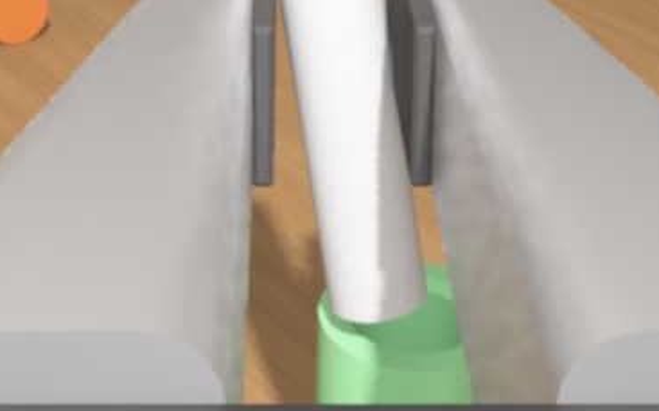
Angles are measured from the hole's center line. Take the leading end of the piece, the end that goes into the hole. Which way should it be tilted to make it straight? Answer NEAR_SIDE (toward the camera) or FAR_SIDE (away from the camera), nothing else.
FAR_SIDE

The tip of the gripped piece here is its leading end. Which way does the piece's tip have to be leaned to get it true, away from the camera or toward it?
Away

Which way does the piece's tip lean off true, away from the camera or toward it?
Toward

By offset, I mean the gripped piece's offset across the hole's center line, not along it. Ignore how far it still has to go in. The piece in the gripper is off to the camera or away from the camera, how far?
To the camera, 4 mm.

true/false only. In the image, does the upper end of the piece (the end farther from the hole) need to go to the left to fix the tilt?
false

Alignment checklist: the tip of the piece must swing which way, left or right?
left

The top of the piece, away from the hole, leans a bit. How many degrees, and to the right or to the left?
10° to the left

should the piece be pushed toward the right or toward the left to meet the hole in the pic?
toward the right

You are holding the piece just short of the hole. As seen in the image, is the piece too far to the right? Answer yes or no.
No
